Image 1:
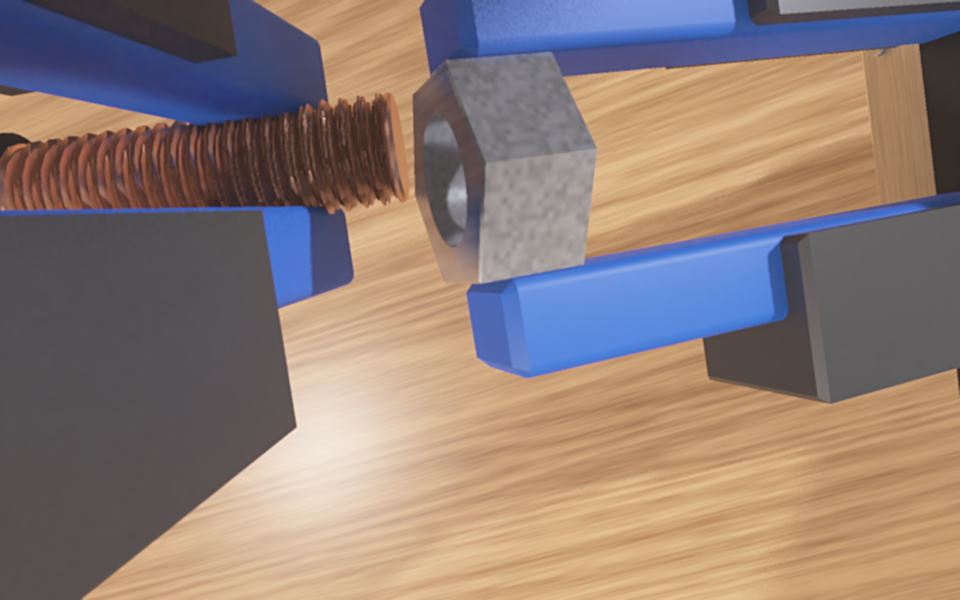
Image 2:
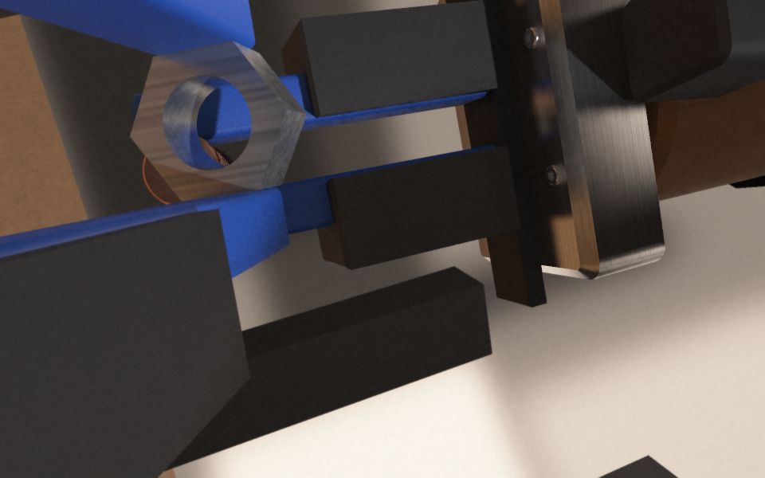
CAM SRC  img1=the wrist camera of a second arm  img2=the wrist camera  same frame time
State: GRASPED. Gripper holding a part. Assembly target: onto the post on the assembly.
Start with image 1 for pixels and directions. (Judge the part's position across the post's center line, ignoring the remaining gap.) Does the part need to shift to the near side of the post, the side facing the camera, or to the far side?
far

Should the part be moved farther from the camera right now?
Yes

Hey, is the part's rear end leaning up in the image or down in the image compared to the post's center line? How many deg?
0.7° down

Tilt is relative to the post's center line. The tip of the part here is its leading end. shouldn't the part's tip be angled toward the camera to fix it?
no

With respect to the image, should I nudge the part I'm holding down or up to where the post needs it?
up

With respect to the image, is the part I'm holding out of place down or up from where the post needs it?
down
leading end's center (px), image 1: (443, 181)
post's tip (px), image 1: (400, 147)
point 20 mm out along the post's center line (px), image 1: (541, 127)
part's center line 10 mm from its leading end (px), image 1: (517, 171)
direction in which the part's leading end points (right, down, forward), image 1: [-0.93, 0.18, -0.31]
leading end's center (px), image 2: (235, 126)
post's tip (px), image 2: (181, 170)
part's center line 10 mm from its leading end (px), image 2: (214, 124)
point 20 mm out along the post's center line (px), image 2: (165, 165)
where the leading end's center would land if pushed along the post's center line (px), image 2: (237, 129)
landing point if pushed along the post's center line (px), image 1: (396, 188)
